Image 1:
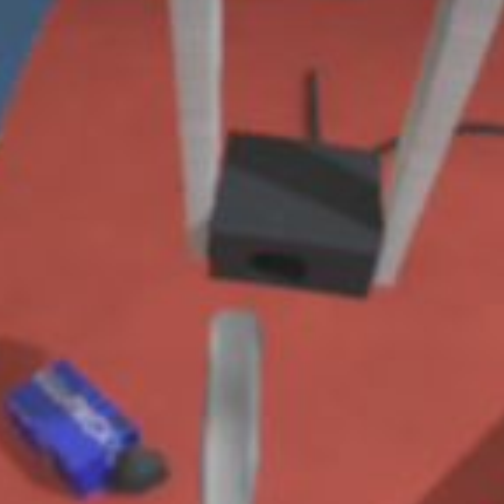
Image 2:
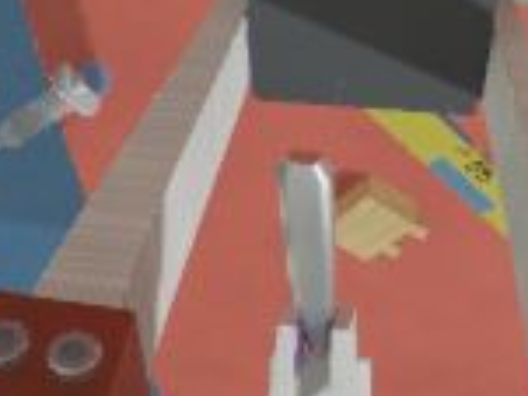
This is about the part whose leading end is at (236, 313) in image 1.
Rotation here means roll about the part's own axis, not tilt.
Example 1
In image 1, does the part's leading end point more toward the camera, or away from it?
away

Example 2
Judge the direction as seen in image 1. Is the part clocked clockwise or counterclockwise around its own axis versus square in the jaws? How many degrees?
0°
